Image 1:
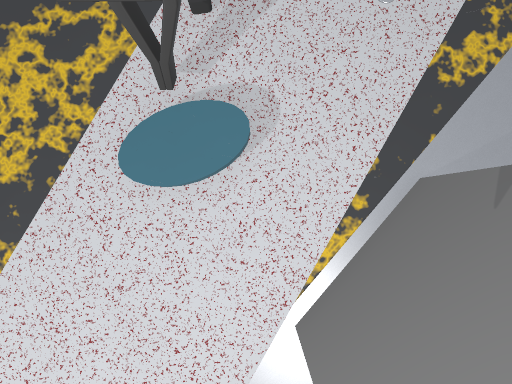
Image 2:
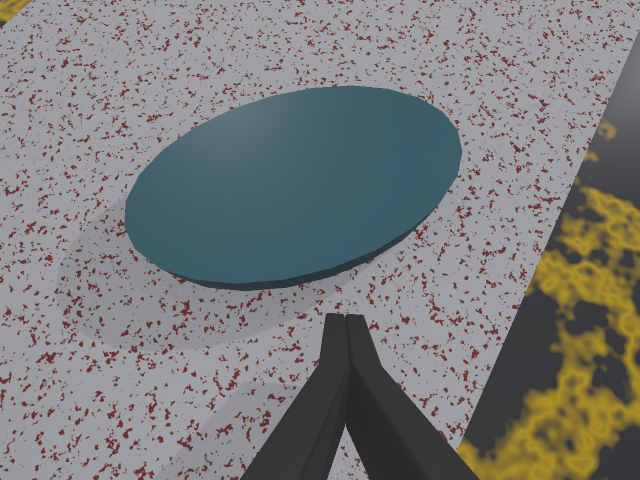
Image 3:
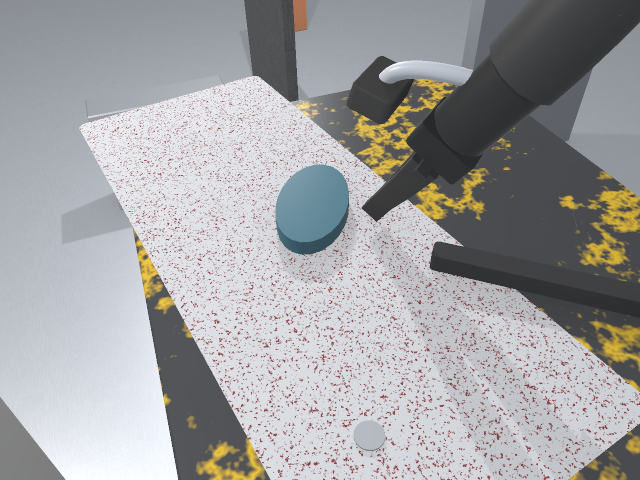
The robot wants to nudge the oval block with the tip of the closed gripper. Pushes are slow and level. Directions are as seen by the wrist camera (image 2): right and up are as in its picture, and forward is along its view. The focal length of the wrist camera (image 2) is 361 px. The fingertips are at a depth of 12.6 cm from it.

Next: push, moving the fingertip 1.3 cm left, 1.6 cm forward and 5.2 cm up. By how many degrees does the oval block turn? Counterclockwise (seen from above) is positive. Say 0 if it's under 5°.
0
